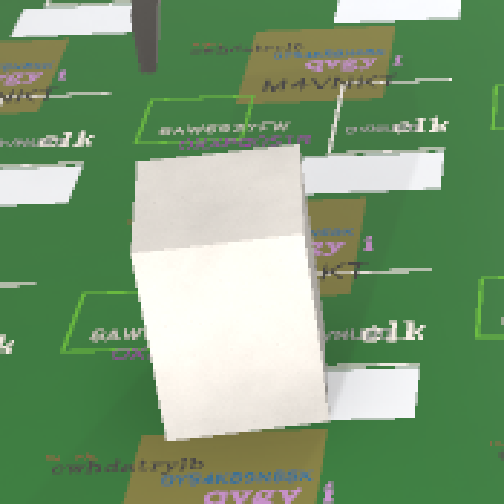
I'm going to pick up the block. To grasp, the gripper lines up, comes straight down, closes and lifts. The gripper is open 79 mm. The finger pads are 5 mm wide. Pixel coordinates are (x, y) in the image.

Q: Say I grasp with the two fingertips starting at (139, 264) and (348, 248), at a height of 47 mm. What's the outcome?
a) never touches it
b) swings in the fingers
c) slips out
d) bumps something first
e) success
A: e
